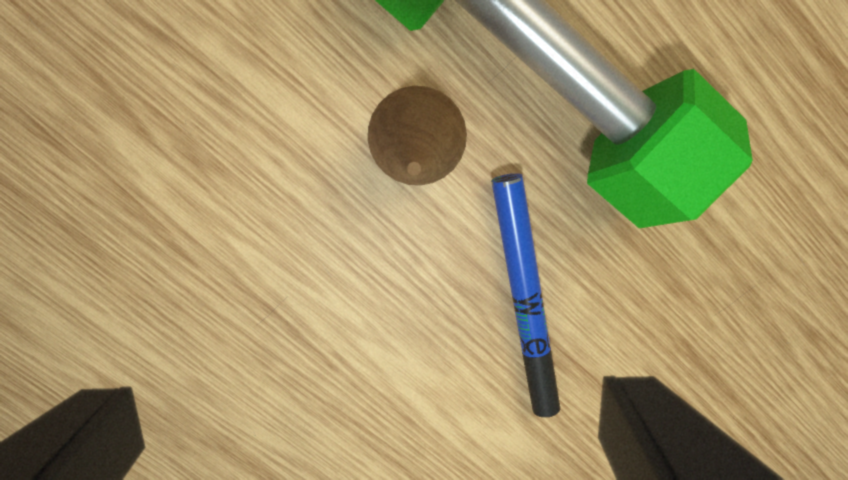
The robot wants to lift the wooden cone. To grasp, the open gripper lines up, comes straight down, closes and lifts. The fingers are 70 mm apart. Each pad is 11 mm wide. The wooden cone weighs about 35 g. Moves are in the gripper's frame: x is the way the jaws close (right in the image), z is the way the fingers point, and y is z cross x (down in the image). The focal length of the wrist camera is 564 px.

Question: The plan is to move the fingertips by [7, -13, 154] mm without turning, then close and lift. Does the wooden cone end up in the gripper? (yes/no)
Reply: yes
